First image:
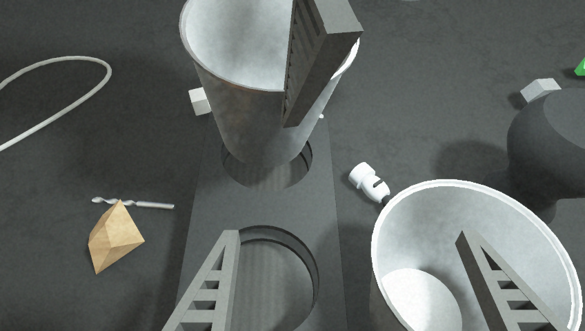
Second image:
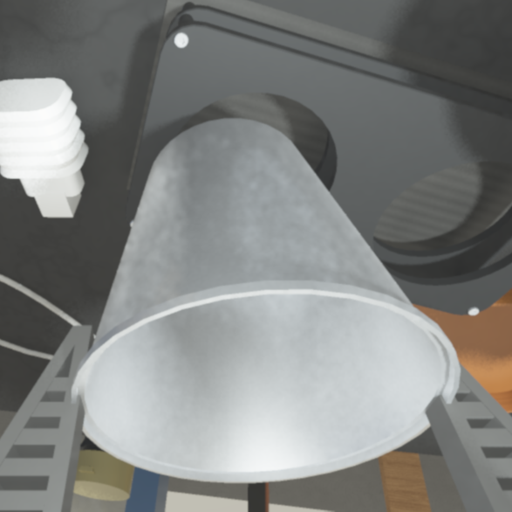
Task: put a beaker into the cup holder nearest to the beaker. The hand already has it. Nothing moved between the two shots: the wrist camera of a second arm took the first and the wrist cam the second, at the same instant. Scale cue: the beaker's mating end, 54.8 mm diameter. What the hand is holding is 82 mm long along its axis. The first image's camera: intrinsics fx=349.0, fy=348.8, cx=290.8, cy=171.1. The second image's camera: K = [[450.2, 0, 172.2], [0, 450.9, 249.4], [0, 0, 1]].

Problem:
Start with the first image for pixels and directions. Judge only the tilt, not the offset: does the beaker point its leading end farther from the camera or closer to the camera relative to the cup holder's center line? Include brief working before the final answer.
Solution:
Leading end at (264, 131)
50 mm back along its center line: (268, 75)
If it were straight, that would be at (267, 68)
The difference has a component of 6.2 px closer to the camera
At about 1.22 px/mm, that's 6.2 / 1.22 = 5.1 mm
Its rear end leans asin(5.1 / 50) = 6° that way, so its leading end points farther from the camera
So: farther
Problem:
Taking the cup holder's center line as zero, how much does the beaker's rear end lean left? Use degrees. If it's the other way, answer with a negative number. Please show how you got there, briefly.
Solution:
Leading end at (264, 131)
50 mm back along its center line: (268, 75)
If it were straight, that would be at (267, 68)
The difference has a component of 0.8 px right
At about 1.89 px/mm, that's 0.8 / 1.89 = 0.4 mm
Its rear end leans asin(0.4 / 50) = 0° that way
So: 0
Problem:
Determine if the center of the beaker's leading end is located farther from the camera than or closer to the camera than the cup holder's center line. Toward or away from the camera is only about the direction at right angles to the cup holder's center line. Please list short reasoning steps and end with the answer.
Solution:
The first image: leading end at (264, 131), cup holder at (267, 152)
The second image: leading end at (225, 190), cup holder at (250, 173)
Let g be the gap along the axis, d the offset away from the first image's camera, and s the offset to the right in the first image
s ≈ -2.5 mm
In the first image it looks 13.5 mm out along the axis: 0.62 g + 0.78 d + 0.01 s = 13.5
In the second image it looks 5.3 mm out along the axis: 0.54 g - 0.34 d - 0.77 s = 5.3
Solving: g = 11.4 mm, d = 8.2 mm
So: farther
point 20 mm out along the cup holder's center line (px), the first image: (268, 132)
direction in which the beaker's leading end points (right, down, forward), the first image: [-0.11, 0.49, 0.86]
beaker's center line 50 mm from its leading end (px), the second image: (241, 300)
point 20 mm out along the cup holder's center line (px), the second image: (251, 206)
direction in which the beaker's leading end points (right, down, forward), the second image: [0.00, -0.69, 0.73]
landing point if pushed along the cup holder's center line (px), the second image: (226, 173)
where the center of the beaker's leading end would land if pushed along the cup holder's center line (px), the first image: (263, 142)
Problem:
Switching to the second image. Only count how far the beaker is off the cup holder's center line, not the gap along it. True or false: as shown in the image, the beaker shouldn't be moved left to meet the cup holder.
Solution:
True
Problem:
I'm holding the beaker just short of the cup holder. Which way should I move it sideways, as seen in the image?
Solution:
Right.
